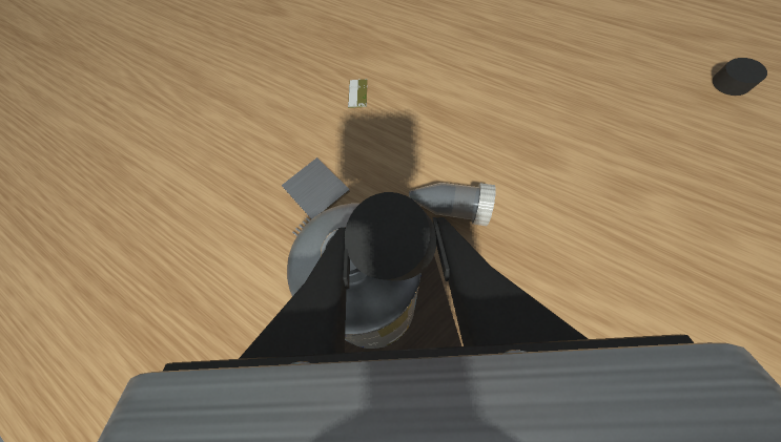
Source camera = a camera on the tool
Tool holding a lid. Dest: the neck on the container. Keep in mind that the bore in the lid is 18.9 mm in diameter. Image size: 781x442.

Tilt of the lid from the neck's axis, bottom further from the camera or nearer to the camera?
Further
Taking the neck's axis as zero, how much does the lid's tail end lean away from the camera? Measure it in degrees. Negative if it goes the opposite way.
-8
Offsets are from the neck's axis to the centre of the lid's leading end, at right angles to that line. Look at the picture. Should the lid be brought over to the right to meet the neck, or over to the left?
left
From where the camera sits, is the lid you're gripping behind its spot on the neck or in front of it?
In front
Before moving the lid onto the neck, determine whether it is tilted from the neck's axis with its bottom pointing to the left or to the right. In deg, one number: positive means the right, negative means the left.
17
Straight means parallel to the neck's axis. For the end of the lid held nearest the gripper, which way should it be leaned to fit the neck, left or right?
right
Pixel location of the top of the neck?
(346, 250)
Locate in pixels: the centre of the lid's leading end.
(396, 241)
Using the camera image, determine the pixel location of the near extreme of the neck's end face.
(351, 275)
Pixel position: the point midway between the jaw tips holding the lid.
(390, 227)
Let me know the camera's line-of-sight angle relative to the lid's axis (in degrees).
17
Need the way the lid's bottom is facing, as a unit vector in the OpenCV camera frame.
[0.39, 0.16, 0.91]
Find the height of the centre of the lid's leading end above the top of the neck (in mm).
7.9
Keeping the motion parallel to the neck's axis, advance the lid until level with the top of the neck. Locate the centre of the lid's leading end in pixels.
(397, 249)
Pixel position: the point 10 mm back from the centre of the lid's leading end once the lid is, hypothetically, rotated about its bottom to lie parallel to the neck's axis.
(396, 228)
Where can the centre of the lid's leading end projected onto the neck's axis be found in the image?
(342, 242)
